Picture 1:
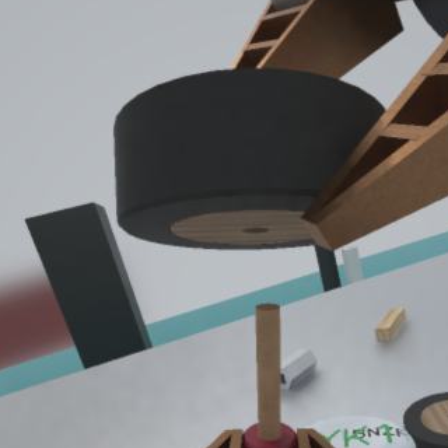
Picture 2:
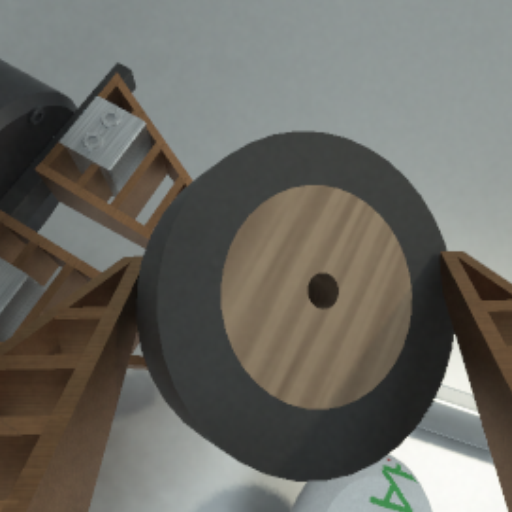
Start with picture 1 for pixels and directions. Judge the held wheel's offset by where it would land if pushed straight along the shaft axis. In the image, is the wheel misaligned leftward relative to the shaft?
Yes

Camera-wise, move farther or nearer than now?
Nearer

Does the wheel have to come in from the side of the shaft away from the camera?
Yes

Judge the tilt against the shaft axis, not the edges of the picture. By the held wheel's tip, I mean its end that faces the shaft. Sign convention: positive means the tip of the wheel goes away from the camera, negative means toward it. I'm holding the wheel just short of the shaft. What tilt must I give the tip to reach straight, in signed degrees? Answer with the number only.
18

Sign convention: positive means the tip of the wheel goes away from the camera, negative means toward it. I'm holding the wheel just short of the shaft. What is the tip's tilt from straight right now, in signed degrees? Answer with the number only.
-18
